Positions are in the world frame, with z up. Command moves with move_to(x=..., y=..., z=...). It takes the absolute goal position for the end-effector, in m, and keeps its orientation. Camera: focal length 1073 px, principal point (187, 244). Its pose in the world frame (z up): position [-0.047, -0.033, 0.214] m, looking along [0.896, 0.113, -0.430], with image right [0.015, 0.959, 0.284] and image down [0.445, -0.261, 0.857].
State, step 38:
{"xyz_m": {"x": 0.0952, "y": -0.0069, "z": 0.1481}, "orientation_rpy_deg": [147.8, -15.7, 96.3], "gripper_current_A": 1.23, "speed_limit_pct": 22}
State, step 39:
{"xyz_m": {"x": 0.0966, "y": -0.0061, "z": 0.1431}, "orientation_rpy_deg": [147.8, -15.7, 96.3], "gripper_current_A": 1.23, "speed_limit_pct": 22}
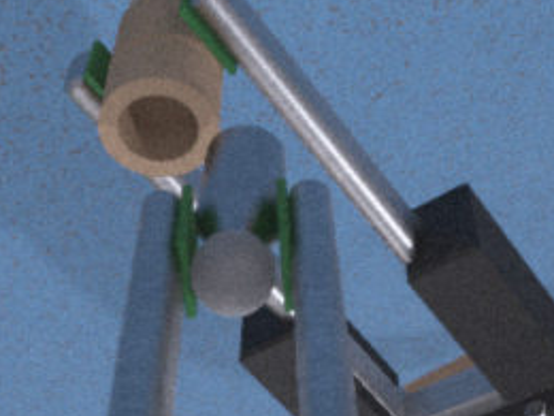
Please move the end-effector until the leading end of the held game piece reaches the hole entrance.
move_to(x=0.1021, y=-0.0177, z=0.1297)

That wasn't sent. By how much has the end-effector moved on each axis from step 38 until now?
{"x": 0.0014, "y": 0.0008, "z": -0.0050}
